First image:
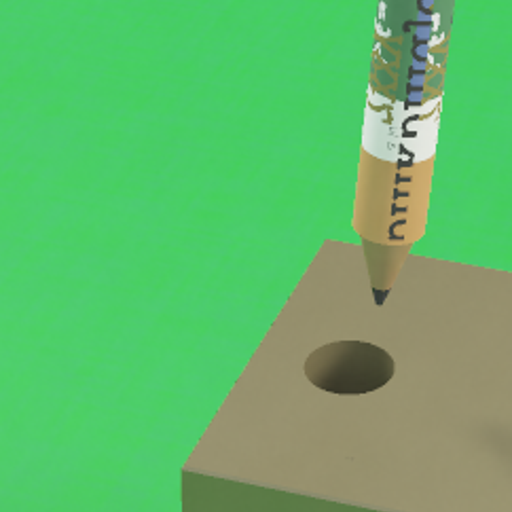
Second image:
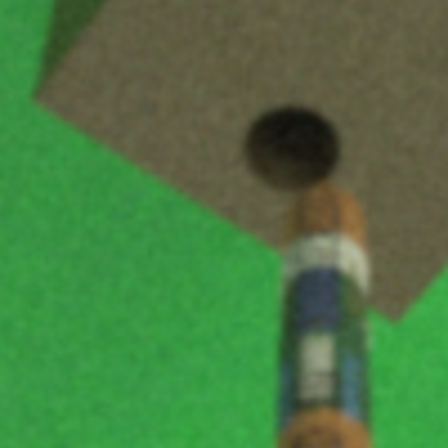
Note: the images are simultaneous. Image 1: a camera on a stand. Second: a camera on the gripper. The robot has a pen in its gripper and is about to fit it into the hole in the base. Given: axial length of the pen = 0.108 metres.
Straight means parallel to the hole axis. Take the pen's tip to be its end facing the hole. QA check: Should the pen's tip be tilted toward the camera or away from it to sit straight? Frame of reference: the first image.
The tip should be tilted 2° away from the camera.
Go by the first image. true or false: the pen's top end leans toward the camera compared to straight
false
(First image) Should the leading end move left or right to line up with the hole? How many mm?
Left, 3 mm
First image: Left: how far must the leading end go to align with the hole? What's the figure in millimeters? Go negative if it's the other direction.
+3
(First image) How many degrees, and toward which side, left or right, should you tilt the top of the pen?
5 degrees, left
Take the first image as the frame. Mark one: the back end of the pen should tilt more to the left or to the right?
left
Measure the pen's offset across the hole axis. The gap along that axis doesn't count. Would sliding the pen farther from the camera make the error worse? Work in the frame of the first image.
No
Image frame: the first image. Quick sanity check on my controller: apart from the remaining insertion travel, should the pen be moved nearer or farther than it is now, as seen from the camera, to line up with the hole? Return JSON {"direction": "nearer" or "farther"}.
{"direction": "farther"}
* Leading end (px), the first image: (379, 303)
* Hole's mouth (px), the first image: (349, 367)
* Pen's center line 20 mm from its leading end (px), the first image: (397, 153)
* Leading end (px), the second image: (324, 180)
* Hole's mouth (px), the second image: (292, 149)
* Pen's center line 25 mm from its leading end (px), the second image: (324, 287)
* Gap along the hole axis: 11 mm
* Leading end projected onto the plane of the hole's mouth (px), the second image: (324, 131)
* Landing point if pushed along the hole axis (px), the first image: (377, 380)
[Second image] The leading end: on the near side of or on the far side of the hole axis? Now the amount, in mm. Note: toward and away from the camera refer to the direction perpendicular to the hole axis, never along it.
Near side, 2 mm
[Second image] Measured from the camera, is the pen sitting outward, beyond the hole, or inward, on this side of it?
Inward
